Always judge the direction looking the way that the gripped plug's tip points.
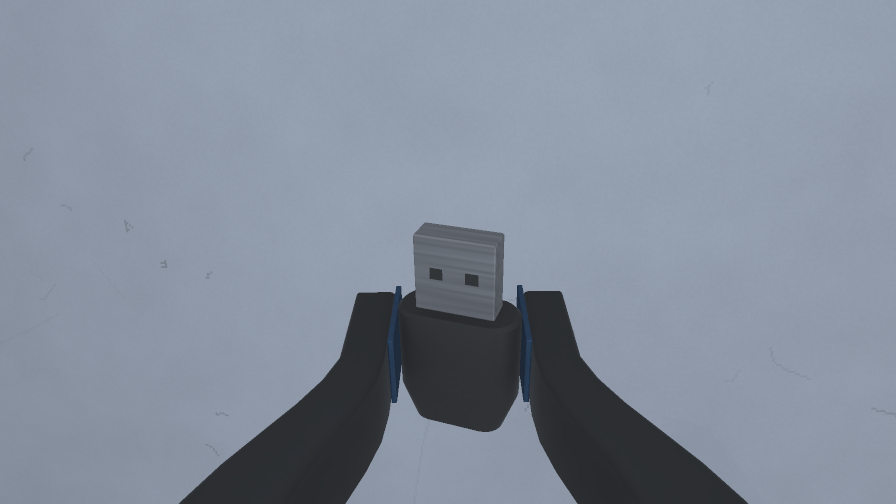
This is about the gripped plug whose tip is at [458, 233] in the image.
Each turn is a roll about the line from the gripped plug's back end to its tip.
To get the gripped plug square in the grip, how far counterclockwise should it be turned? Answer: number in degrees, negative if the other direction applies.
-19
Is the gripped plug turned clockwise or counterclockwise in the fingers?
counterclockwise
